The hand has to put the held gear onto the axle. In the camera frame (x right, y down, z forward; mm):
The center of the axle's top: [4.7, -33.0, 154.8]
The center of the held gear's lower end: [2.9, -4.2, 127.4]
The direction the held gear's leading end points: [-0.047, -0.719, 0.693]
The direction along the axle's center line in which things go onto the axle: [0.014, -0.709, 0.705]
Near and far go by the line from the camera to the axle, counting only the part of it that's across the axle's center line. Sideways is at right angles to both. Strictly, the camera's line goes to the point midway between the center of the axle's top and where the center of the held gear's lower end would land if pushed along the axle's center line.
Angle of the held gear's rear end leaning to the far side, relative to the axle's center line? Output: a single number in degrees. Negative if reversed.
1
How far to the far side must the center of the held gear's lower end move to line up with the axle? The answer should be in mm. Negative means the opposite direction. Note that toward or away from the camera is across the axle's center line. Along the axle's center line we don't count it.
-0.9
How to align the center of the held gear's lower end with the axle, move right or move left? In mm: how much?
right, 1.2 mm
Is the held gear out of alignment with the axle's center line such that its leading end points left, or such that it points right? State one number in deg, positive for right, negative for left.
-3
